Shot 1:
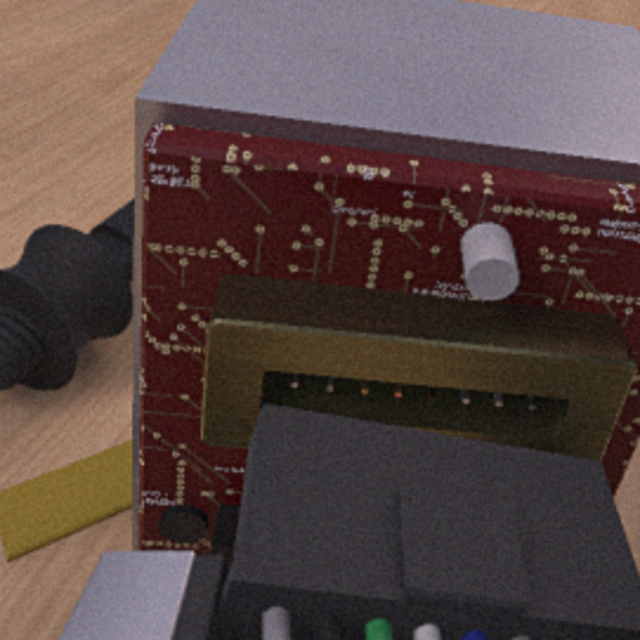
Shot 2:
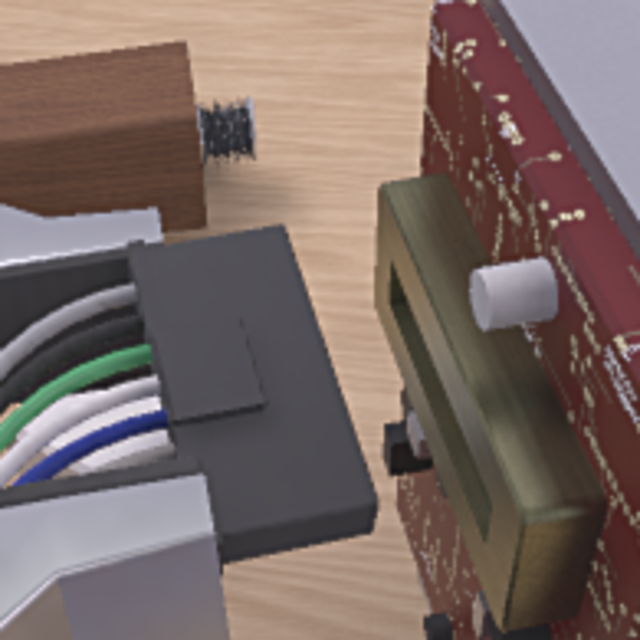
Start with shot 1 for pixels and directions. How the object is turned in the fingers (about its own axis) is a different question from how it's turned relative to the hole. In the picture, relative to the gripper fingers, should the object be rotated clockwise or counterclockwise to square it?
It should be rotated counterclockwise.

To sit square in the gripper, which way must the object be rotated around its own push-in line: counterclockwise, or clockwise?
It must be rotated counterclockwise, by 20 degrees.

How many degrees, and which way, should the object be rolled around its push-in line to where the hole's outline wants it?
9° counterclockwise.

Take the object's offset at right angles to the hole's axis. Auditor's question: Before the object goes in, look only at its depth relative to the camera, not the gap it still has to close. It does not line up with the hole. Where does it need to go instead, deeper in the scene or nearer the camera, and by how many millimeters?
Deeper in the scene, 6.8 mm

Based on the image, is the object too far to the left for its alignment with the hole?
No

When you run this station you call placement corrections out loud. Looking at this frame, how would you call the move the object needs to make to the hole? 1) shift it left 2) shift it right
1

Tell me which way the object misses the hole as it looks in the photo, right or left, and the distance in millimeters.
Right, 1.5 millimeters

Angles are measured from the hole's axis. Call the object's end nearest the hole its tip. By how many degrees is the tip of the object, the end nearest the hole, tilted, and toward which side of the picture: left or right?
3° to the left

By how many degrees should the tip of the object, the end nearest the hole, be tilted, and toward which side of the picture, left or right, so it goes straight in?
3° to the right

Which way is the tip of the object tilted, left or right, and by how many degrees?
Left, 3 degrees
